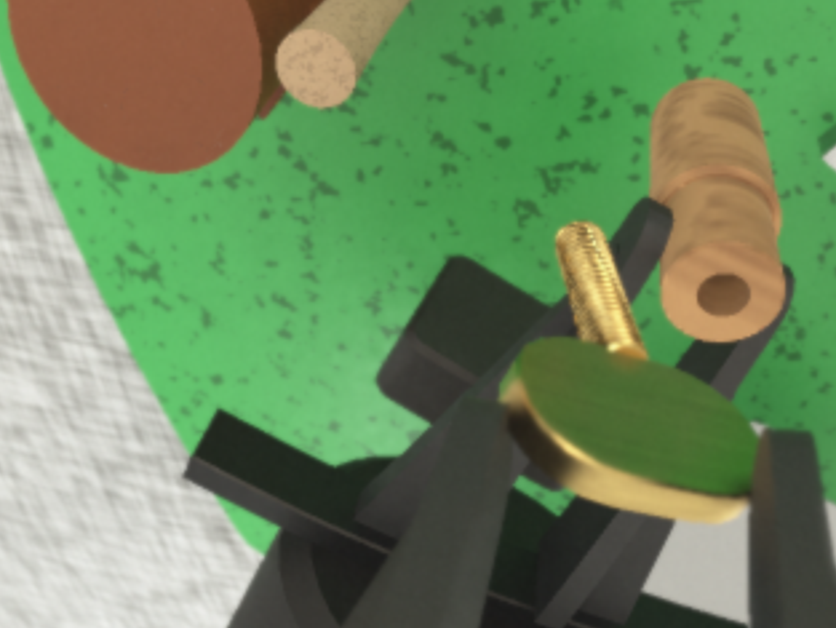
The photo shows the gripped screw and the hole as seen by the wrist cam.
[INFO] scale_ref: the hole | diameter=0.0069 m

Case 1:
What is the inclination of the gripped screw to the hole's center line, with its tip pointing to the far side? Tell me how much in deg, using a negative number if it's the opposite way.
-1

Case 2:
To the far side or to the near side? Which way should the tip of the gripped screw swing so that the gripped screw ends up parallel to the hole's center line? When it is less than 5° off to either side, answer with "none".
none

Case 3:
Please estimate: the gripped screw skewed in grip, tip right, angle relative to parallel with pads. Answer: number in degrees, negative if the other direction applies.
-17

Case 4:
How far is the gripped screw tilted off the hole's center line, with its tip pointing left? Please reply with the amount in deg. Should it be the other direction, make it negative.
13

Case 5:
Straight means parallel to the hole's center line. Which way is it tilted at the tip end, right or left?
left

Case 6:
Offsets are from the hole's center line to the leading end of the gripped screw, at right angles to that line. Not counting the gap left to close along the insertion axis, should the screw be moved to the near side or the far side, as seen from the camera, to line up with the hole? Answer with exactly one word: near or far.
far
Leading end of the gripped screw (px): (579, 240)
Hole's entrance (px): (723, 295)
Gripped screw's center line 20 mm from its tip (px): (613, 348)
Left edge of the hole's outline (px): (696, 295)
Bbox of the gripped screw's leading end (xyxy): [554, 219, 603, 261]
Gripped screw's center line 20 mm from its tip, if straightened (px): (565, 347)
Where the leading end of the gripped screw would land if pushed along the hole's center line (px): (582, 216)
